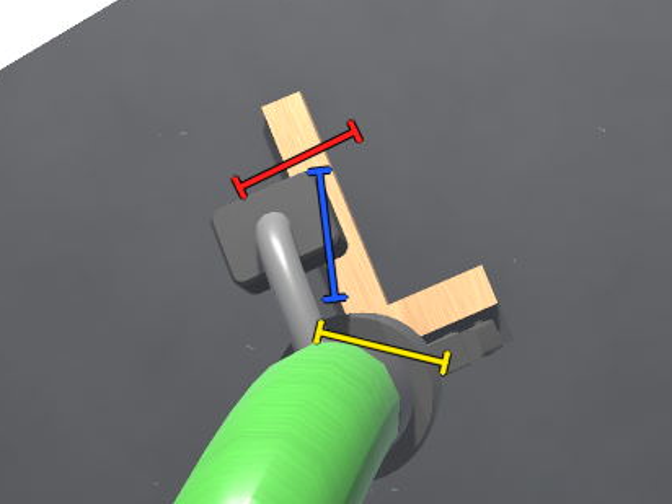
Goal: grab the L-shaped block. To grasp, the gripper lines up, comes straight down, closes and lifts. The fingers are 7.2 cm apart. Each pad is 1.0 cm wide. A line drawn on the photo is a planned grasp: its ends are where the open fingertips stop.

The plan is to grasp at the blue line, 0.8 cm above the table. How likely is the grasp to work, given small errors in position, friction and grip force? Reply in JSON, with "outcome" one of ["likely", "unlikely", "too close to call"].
{"outcome": "unlikely"}
